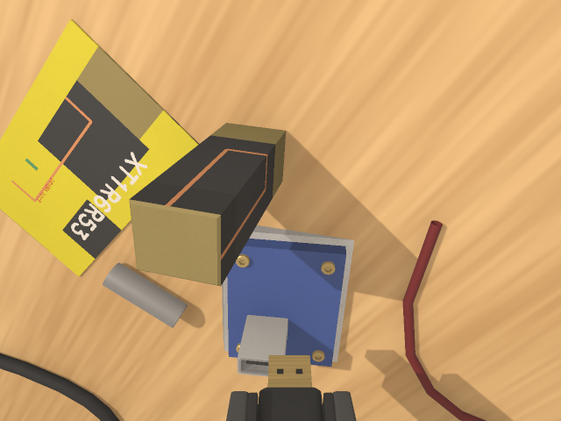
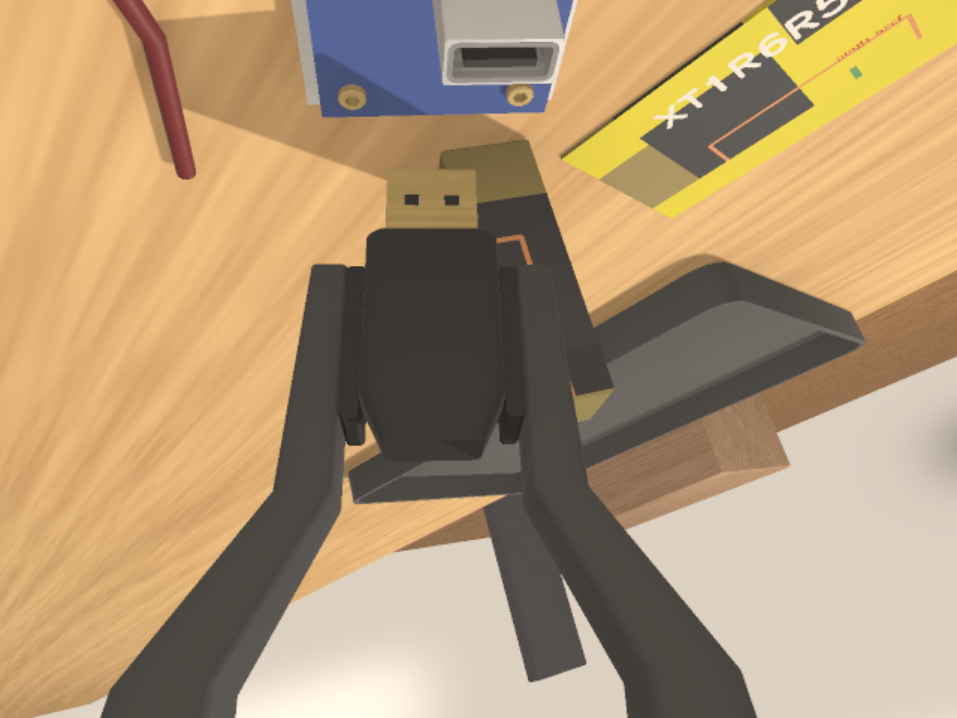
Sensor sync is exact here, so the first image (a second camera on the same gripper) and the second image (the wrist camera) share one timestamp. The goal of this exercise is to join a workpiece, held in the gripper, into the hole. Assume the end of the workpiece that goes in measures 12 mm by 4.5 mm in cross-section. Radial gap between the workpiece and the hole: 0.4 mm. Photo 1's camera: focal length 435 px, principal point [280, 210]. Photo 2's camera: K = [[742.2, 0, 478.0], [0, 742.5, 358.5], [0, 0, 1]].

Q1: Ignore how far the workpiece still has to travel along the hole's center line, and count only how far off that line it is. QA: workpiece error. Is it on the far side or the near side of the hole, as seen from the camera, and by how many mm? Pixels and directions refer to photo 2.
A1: Far side, 11 mm

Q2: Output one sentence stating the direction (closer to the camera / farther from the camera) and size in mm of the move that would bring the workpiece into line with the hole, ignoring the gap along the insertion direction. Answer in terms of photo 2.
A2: Move it 11 mm closer to the camera.
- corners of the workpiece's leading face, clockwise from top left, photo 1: [268, 354], [310, 354], [309, 364], [268, 364]
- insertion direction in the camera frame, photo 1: [0.09, -0.45, 0.89]
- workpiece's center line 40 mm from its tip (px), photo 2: [432, 448]

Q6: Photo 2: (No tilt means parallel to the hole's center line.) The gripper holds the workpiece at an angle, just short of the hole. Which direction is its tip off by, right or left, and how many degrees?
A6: Right, 4.0 degrees

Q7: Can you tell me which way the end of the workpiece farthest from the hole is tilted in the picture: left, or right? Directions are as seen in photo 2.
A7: Left
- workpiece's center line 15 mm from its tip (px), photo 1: [290, 407]
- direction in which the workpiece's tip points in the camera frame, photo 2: [-0.03, -0.87, 0.48]
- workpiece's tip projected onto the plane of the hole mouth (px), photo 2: [426, 132]
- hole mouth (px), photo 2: [502, 62]
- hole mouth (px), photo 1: [260, 367]

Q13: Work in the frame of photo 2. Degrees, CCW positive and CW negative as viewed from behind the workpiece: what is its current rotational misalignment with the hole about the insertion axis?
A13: 2.1°

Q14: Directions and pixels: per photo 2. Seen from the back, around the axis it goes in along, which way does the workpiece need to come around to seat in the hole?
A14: Clockwise

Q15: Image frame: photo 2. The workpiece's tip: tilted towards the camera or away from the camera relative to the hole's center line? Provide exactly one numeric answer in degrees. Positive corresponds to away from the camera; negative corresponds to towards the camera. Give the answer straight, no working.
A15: 7.1

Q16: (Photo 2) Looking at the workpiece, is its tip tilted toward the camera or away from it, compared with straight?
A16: away
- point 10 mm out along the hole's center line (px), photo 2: [512, 125]

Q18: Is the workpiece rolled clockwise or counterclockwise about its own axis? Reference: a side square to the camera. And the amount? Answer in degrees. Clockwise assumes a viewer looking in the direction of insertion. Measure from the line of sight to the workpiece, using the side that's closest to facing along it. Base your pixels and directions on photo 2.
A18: 0.0 degrees
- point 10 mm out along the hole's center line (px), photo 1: [256, 392]
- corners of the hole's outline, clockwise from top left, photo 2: [454, 47], [554, 46], [547, 76], [451, 78]
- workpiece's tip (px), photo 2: [431, 179]

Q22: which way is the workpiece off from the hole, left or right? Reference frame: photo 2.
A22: left

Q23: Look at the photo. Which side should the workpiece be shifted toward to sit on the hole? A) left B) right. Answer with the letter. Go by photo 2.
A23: B
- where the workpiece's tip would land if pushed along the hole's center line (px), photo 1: [291, 339]
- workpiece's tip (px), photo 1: [289, 359]
